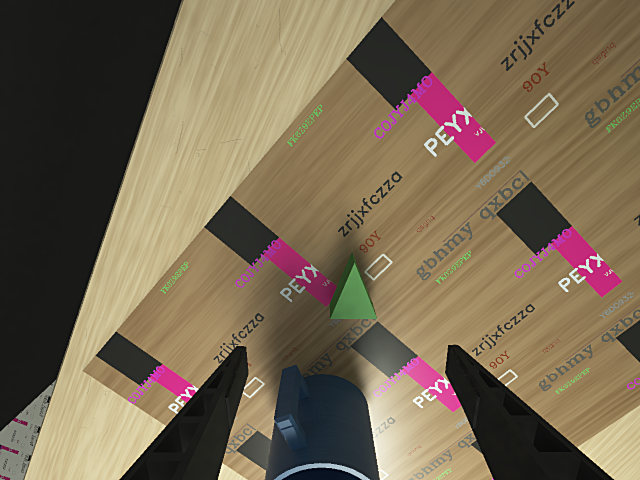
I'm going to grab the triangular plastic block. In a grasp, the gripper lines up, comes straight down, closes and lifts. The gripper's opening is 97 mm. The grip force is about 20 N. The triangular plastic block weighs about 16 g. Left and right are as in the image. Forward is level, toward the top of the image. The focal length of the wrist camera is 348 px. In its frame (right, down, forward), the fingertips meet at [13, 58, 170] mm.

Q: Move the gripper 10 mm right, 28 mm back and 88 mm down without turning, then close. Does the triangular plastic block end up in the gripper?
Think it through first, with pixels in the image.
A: Open fingertips: [287, 318] and [416, 317]
Their height above the table: 16 mm
Way in: clear.
The fingers overlap it by 8 mm from their tips.
Width at the pads: 33 mm
Once gripped, the pads press on it head-on.
Weight: about 16 g
Center of mass: [352, 293], 14 mm horizontally from the middle of where it's gripped
The pads can hold that.
Answer: Yes

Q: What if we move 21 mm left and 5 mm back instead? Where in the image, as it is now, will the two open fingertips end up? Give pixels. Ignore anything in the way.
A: [204, 367] and [401, 366]

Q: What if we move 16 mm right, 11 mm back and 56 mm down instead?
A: [291, 321] and [440, 320]
